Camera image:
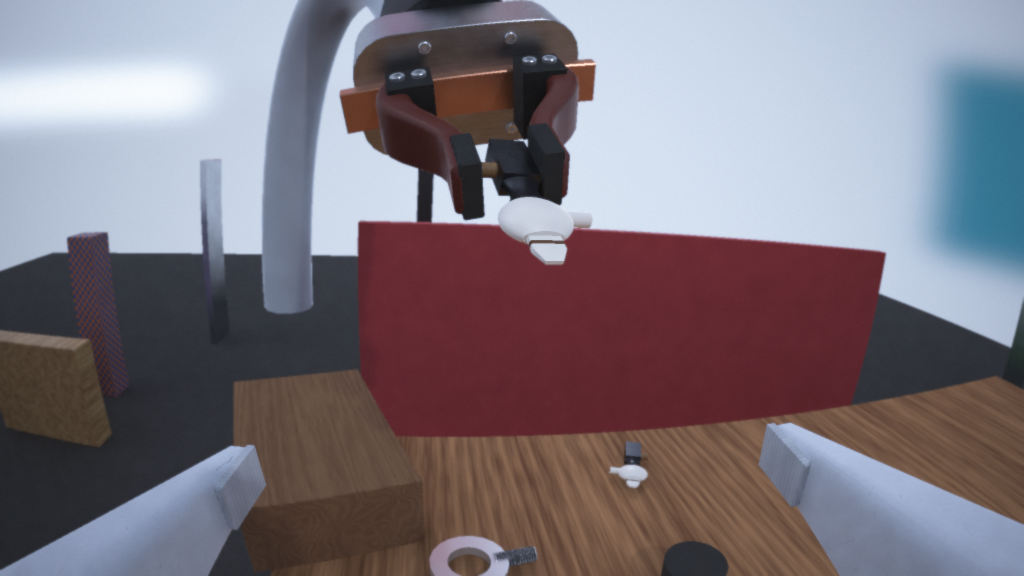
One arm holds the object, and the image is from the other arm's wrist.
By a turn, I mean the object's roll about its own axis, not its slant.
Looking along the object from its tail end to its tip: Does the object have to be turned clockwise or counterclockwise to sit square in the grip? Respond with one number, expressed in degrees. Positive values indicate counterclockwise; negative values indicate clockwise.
-13
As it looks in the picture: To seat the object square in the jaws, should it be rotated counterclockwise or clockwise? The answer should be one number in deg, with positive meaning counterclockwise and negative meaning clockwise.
13
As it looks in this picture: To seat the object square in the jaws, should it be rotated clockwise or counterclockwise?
counterclockwise
